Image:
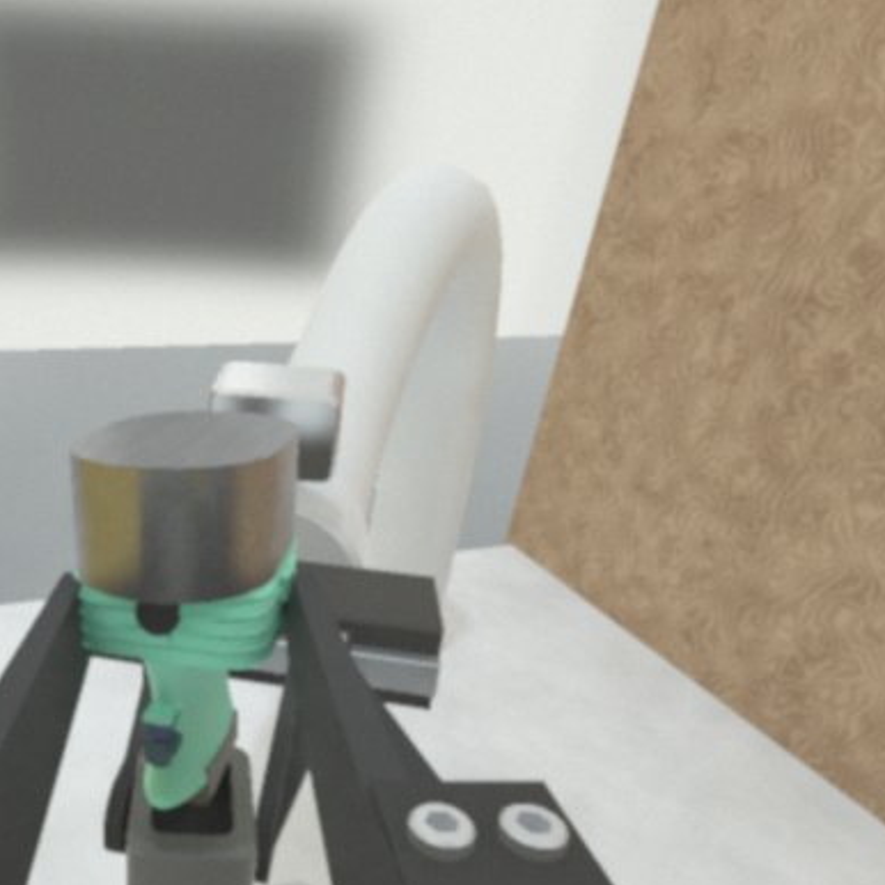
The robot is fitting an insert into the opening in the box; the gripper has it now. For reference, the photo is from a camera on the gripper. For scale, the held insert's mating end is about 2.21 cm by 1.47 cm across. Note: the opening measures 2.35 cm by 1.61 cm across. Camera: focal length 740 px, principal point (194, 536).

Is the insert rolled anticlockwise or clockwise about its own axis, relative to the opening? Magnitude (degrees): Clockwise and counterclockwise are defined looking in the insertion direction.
clockwise, 16°
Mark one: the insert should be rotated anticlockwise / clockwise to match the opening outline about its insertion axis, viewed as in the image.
anticlockwise
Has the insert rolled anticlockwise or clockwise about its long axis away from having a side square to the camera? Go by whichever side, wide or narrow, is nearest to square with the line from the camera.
clockwise
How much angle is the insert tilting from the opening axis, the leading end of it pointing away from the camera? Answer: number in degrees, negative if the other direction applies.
-1
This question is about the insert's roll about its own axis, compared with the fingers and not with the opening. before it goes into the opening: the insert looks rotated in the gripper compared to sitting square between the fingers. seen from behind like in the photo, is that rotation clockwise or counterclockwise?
clockwise
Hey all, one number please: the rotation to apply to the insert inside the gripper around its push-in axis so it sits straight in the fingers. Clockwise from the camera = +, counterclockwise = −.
-16°
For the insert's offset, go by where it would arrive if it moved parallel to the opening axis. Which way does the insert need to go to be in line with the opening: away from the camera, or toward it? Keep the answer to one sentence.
It needs to go toward the camera.
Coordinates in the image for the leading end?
(193, 776)
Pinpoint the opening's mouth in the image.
(192, 793)
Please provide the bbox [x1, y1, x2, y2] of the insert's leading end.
[155, 750, 228, 806]
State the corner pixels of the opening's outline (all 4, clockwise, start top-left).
(158, 756), (229, 760), (232, 835), (150, 831)
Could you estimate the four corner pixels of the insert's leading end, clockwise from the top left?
(180, 750), (228, 758), (207, 806), (155, 796)
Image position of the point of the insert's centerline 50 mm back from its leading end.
(191, 556)
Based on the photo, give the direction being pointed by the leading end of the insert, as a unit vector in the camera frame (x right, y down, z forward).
[0.01, 0.95, 0.32]
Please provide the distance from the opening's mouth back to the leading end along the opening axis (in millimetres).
2.7 mm
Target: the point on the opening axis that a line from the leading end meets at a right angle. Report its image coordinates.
(193, 782)
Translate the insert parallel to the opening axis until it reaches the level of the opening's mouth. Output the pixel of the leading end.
(192, 787)
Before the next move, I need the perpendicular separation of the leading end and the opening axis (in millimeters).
1.9 mm
